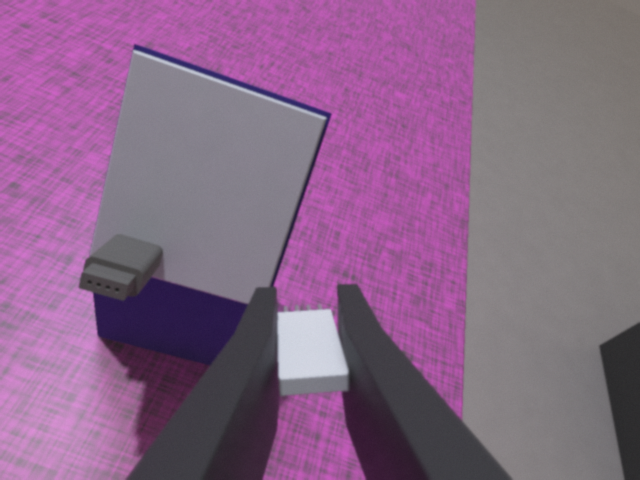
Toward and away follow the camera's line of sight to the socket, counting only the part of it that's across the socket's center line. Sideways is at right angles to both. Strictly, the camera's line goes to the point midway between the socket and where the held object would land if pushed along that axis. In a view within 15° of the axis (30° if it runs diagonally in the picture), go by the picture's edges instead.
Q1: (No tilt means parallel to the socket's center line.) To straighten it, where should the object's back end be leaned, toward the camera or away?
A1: It should be leaned away from the camera.

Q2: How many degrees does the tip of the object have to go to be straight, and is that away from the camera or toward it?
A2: 3.2°, toward the camera

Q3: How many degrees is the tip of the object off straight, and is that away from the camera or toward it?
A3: 3.2°, away from the camera

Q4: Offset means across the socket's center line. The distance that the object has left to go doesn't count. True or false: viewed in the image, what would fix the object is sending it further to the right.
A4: False

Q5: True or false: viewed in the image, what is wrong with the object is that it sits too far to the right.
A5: True

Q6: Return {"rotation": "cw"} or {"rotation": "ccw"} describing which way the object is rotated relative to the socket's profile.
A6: {"rotation": "ccw"}

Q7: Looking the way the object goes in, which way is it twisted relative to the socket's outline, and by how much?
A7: Counterclockwise, 20.3°

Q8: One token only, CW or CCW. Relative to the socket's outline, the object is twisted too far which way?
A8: CCW

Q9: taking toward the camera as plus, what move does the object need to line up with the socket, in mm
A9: -30.8 mm
